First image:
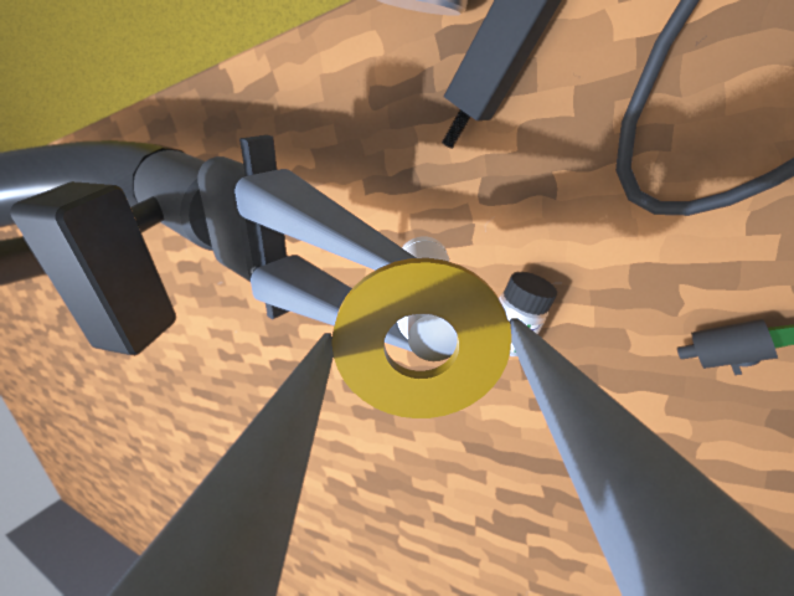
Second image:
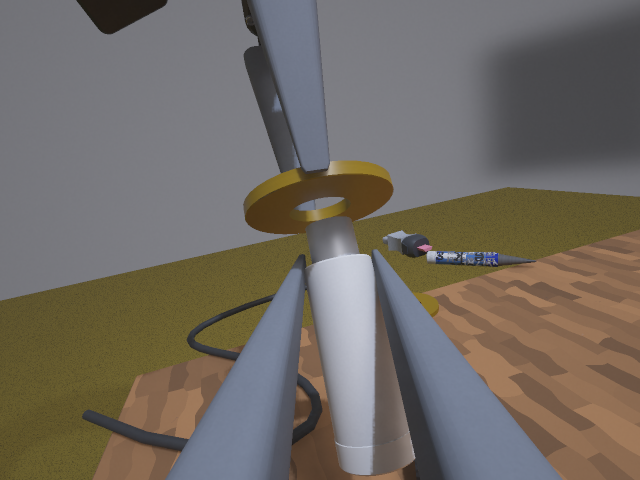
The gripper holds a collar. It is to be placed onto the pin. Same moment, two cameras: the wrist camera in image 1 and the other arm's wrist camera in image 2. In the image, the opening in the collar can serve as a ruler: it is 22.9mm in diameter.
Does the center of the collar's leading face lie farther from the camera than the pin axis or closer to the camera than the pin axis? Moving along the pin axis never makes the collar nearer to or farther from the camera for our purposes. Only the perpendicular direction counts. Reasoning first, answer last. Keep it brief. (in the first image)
The first image: leading end at (420, 340), pin at (435, 338)
The second image: leading end at (320, 210), pin at (328, 225)
Let g be the gap along the axis, d the offset away from the first image's camera, and s the offset to the right in the first image
s ≈ -4.6 mm
In the first image it looks -0.2 mm out along the axis: 0.5 g + 0.87 d + 0.03 s = -0.2
In the second image it looks 6.0 mm out along the axis: 0.96 g - 0.06 d - 0.28 s = 6.0
Solving: g = 4.7 mm, d = -2.8 mm
Answer: closer
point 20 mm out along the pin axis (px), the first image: (440, 373)
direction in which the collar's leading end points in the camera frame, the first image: [0.01, -0.41, 0.91]
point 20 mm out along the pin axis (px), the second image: (318, 177)
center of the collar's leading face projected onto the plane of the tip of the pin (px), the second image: (322, 222)
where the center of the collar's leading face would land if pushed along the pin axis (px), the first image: (420, 332)

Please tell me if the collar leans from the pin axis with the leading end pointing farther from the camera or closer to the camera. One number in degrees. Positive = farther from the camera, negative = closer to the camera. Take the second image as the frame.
0
